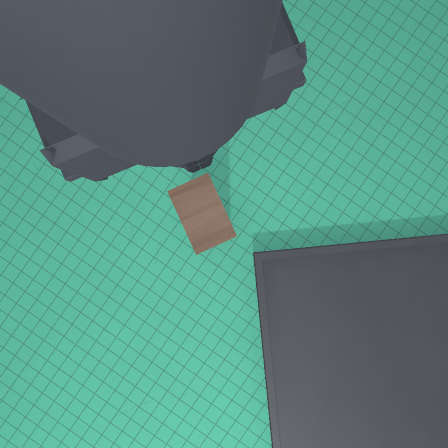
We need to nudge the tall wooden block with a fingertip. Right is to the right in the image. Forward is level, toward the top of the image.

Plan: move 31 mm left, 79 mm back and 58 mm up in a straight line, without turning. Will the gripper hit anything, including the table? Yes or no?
Yes
